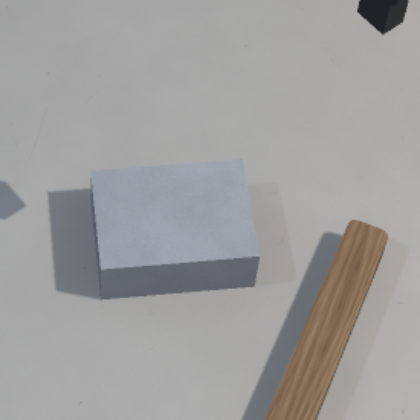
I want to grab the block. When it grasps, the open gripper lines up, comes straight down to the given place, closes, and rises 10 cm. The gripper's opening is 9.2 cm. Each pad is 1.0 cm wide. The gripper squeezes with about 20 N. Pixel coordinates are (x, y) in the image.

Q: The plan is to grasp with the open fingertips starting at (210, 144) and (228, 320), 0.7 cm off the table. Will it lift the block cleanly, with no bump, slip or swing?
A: Yes
